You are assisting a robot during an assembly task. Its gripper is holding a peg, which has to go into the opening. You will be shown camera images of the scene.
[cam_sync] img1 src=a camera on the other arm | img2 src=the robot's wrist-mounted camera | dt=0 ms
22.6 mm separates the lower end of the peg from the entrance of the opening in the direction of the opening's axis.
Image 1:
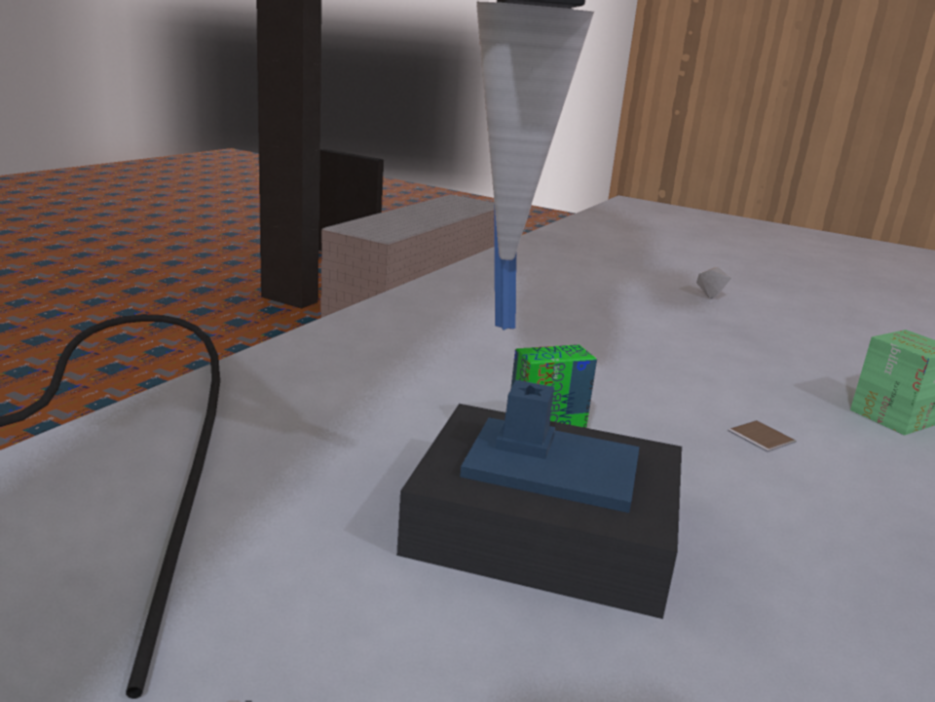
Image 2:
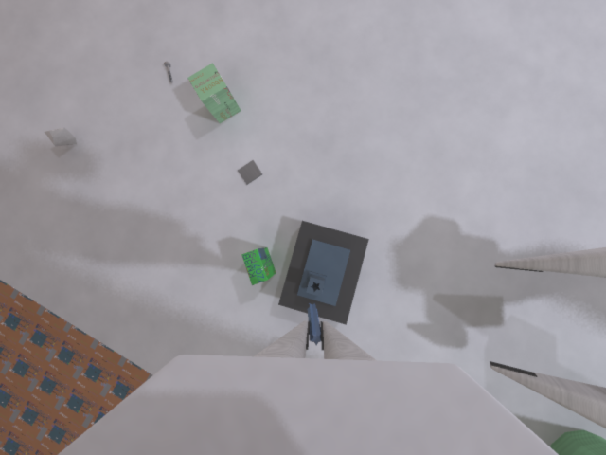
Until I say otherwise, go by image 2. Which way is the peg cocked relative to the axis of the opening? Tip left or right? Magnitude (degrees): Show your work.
Tip at (312, 307)
30 mm back along its center line: (314, 326)
If it were straight, that would be at (311, 321)
The difference has a component of 3.5 px right
At about 1.52 px/mm, that's 3.5 / 1.52 = 2.3 mm
Its back end leans asin(2.3 / 30) = 4° that way, so its tip points left
=> Left, 4°
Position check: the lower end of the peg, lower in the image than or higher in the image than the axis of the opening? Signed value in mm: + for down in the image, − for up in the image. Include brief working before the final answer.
Tip at (312, 307), opening at (315, 286)
Gap along the axis ≈ 22.6 mm
Pushed straight in, it lands at (312, 299)
Its miss has a component of 12.6 px down in the image
Scale that way ≈ 1.12 px/mm
Offset = 12.6 / 1.12 = 11.2 mm
=> 11.2
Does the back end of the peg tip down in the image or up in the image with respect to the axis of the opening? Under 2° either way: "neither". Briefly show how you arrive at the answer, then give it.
Tip at (312, 307)
30 mm back along its center line: (314, 326)
If it were straight, that would be at (311, 321)
The difference has a component of 4.6 px down in the image
At about 1.56 px/mm, that's 4.6 / 1.56 = 2.9 mm
Its back end leans asin(2.9 / 30) = 6° that way, so its tip points up in the image
=> Down
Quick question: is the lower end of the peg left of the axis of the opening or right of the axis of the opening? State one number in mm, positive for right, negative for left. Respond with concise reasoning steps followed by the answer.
Tip at (312, 307), opening at (315, 286)
Gap along the axis ≈ 22.6 mm
Pushed straight in, it lands at (312, 299)
Its miss has a component of 2.9 px left
Scale that way ≈ 1.1 px/mm
Offset = 2.9 / 1.1 = 2.6 mm
=> -2.6
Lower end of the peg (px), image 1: (506, 326)
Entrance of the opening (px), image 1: (531, 390)
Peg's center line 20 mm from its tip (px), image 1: (506, 272)
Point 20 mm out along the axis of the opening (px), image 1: (537, 338)
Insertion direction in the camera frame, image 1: [-0.08, 0.92, 0.37]
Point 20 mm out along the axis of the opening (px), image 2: (315, 292)
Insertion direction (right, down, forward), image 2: [0.03, 0.06, 1.00]
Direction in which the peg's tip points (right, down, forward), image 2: [-0.05, -0.04, 1.00]
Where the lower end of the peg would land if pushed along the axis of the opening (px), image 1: (499, 385)
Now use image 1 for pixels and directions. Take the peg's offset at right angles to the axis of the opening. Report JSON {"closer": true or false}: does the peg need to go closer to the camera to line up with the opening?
{"closer": true}
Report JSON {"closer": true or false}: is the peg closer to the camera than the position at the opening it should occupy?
{"closer": false}
